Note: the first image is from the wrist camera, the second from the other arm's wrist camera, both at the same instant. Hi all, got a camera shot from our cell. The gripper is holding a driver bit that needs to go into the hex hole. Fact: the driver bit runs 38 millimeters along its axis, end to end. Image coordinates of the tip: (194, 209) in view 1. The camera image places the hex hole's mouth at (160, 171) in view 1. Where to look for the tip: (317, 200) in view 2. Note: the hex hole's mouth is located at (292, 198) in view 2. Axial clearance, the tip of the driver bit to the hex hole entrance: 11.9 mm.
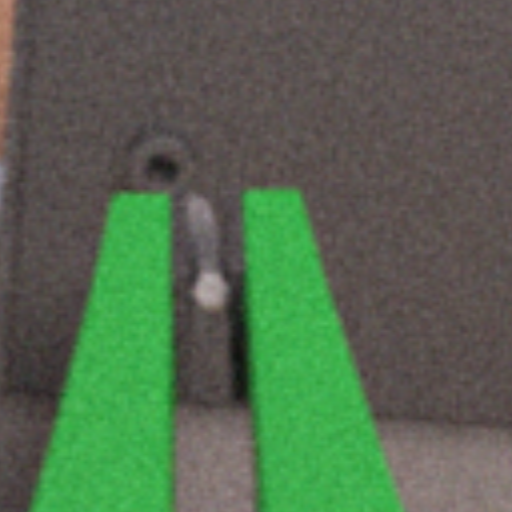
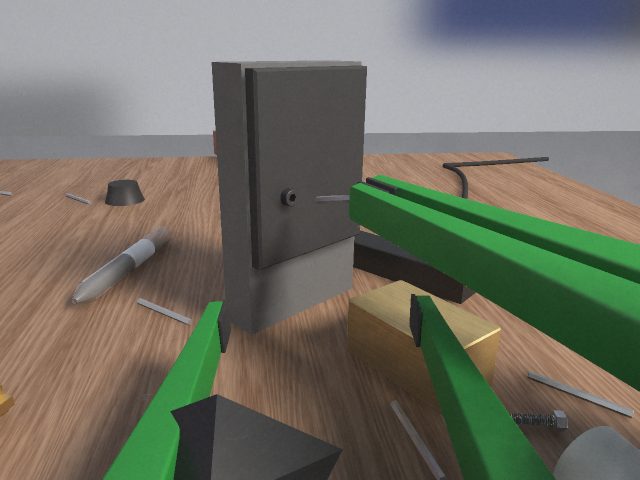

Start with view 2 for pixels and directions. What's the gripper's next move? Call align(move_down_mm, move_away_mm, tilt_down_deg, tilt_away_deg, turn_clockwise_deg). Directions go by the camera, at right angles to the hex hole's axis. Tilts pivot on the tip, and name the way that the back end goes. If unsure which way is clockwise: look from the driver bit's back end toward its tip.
align(2.3, -2.6, 13, 6, 7)

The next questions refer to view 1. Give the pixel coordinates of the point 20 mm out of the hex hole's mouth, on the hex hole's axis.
(161, 251)

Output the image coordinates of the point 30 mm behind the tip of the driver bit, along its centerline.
(207, 270)

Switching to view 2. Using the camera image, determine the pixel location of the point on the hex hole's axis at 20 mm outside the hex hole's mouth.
(325, 208)

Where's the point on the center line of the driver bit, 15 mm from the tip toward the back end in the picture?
(342, 199)

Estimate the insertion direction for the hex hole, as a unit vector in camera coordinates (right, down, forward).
[-0.71, -0.26, 0.66]

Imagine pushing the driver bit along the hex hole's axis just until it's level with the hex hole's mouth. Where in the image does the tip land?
(298, 194)

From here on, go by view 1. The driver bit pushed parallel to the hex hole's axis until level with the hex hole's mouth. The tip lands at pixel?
(192, 164)

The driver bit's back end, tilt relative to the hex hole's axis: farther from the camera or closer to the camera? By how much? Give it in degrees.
closer, 14 degrees

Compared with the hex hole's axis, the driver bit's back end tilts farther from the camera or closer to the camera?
closer
